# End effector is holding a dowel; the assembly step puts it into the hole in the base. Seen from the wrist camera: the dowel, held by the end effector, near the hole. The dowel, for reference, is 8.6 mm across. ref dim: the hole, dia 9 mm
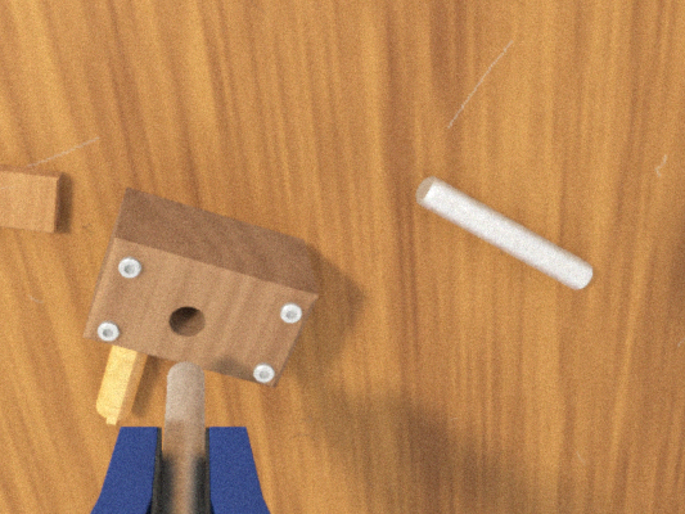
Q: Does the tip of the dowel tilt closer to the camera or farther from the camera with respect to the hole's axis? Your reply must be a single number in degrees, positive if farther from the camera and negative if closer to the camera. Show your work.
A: Tip at (186, 374)
30 mm back along its center line: (183, 473)
If it were straight, that would be at (183, 473)
The difference has a component of 0.0 px closer to the camera
At about 3.81 px/mm, that's 0.0 / 3.81 = 0.0 mm
Its back end leans asin(0.0 / 30) = 0° that way
So: 0

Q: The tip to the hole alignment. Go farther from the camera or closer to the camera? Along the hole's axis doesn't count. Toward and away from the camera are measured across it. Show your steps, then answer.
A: Tip at (186, 374), hole at (187, 322)
Gap along the axis ≈ 13.5 mm
Pushed straight in, it lands at (187, 339)
Its miss has a component of 16.9 px farther from the camera
Scale that way ≈ 3.32 px/mm
Offset = 16.9 / 3.32 = 5.1 mm
So: closer

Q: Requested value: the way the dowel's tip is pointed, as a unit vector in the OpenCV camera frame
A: [-0.01, -0.41, 0.91]

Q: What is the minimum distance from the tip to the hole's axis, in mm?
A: 5.1
